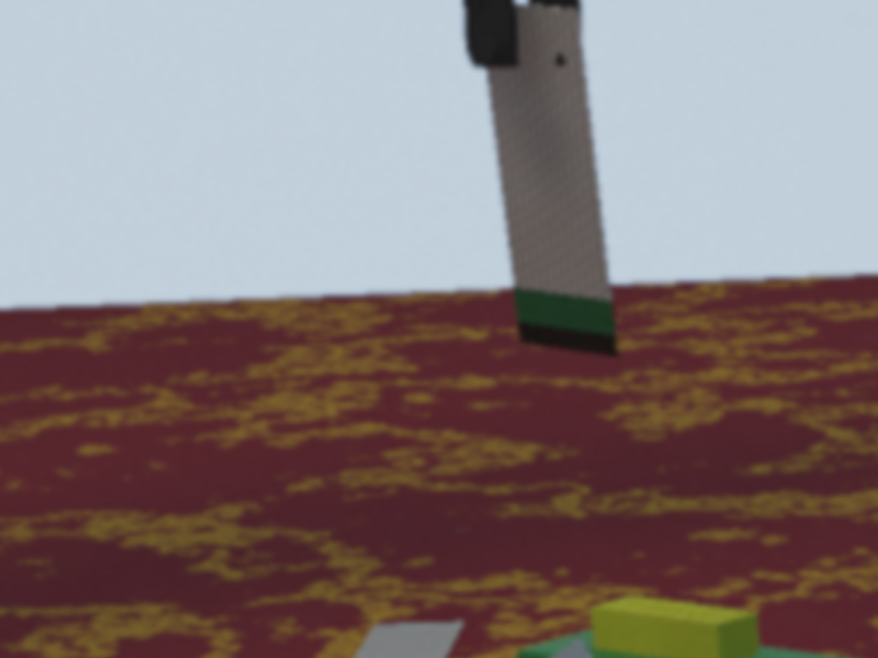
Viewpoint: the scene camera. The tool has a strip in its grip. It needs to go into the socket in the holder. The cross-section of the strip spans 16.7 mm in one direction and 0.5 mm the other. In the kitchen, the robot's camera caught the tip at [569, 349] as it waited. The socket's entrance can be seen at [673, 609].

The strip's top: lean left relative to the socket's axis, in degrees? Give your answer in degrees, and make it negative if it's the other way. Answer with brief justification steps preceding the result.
Tip at [569, 349]
50 mm back along its center line: [533, 57]
If it were straight, that would be at [552, 22]
The difference has a component of 19.4 px left
At about 6.7 px/mm, that's 19.4 / 6.7 = 2.9 mm
Its top leans asin(2.9 / 50) = 3° that way, so its tip points right
Answer: 3
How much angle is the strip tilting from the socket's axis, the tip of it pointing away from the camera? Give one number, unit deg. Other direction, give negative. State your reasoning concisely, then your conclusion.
If it were straight, the strip would be seen about 82° from end-on
It's seen about 60° from end-on
Its top leans 82 - 60 = 22° toward the camera, so its tip points away from the camera
Answer: 22
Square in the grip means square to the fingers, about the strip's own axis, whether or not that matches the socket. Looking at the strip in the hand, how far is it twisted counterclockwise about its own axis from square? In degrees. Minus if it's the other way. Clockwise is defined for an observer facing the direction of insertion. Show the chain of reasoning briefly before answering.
Across its tip, its midline runs from [522, 342] to [616, 356]
Square in the fingers, that would run from [543, 329] to [595, 370]
So it's rolled about 34° counterclockwise
Answer: 34
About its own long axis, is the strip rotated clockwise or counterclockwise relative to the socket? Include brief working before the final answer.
Across its tip, its midline runs from [522, 342] to [616, 356]
Matched to the socket, that would run from [529, 336] to [609, 363]
So it's rolled about 15° counterclockwise
Answer: counterclockwise
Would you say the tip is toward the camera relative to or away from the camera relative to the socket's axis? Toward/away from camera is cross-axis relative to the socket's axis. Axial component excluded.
away
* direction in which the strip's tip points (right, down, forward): [0.14, 0.83, 0.54]
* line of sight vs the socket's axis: 78°
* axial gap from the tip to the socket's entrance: 39.4 mm
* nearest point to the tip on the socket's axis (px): [661, 355]
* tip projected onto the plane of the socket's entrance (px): [581, 600]
